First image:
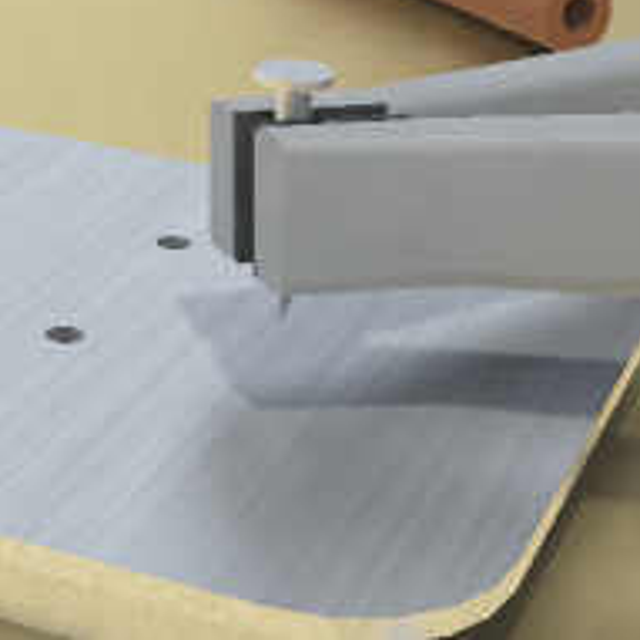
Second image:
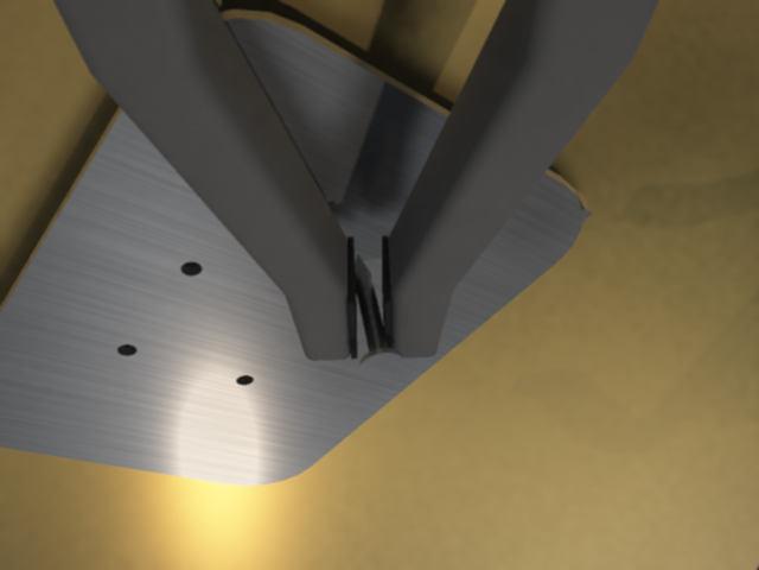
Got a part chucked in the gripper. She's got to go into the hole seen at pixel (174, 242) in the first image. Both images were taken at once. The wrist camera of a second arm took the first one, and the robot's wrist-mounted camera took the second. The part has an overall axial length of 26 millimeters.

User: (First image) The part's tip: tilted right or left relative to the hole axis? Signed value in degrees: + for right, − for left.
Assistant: 0

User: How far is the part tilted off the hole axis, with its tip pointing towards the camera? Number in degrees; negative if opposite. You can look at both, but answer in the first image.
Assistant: 0

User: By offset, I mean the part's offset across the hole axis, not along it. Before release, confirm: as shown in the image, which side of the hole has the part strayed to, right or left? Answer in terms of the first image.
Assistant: Right

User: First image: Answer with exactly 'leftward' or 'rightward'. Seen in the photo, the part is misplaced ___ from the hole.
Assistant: rightward

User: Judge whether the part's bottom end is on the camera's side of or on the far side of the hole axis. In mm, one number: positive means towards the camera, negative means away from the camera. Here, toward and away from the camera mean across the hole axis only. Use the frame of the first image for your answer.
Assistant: 30.3

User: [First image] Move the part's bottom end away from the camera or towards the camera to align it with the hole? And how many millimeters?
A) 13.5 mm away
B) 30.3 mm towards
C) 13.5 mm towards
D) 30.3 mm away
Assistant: D

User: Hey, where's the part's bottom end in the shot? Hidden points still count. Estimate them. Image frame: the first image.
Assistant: (281, 319)

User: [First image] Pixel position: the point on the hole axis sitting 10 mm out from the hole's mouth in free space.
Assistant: (178, 159)

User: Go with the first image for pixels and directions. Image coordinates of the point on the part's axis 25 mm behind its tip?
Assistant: (294, 82)

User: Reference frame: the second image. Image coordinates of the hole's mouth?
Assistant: (191, 268)

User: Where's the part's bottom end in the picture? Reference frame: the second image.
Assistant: (358, 255)

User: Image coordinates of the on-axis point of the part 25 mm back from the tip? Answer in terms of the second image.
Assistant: (380, 359)

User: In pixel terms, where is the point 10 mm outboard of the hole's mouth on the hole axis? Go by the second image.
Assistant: (192, 308)

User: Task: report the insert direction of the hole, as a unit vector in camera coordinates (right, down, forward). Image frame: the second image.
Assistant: [-0.18, -0.75, 0.64]

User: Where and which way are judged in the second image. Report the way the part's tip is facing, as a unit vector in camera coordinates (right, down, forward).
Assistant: [-0.18, -0.75, 0.64]

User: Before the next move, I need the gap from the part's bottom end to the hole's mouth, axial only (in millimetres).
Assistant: 4.4 mm

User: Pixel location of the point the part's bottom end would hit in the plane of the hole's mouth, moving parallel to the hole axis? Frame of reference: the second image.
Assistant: (354, 239)

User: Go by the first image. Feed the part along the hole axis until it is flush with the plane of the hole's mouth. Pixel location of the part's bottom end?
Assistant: (278, 360)
